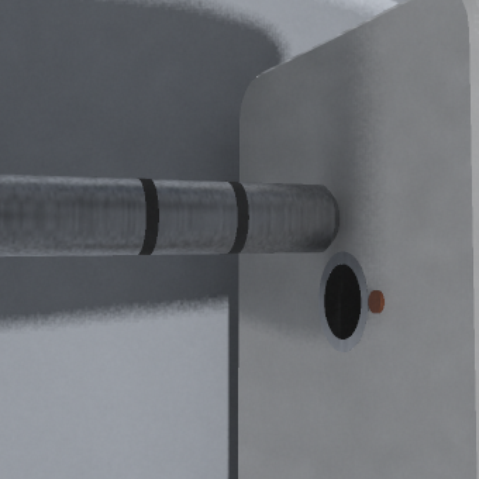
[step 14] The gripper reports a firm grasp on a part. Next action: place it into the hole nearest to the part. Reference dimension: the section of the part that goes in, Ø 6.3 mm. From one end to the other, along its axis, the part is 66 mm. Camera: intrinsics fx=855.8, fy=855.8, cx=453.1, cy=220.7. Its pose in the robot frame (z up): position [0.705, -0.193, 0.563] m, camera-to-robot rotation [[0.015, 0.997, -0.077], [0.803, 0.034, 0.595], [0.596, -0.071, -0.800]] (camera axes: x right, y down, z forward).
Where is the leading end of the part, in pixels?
(329, 218)

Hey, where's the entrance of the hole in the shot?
(342, 301)

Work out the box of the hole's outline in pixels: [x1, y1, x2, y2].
[324, 264, 361, 339]

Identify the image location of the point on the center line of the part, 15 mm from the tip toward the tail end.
(167, 217)

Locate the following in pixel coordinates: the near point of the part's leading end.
(339, 217)

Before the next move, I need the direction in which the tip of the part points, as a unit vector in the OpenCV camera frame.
[0.84, 0.01, 0.55]

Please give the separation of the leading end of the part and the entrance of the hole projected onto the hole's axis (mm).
0.3

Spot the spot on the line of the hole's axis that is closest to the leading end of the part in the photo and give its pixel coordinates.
(339, 301)

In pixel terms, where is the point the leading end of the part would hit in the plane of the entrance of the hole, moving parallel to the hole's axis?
(332, 218)

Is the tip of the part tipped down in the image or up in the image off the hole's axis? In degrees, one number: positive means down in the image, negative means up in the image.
-1

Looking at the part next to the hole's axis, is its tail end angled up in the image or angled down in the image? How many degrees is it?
1 degree down

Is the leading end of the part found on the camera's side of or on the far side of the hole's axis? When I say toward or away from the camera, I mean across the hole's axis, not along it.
far side

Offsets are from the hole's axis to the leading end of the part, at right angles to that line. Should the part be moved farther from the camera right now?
No

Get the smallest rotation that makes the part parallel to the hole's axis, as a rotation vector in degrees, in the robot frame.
[-3, 0, -1]

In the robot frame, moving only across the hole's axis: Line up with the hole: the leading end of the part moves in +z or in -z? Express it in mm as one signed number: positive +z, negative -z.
1.9

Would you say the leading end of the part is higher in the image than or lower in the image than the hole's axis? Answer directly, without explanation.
higher

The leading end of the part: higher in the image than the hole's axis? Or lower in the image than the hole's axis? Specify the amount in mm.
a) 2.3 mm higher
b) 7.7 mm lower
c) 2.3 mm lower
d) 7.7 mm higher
d

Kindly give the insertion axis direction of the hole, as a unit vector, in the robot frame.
[0.00, 1.00, 0.00]

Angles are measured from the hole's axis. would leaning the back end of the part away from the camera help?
no
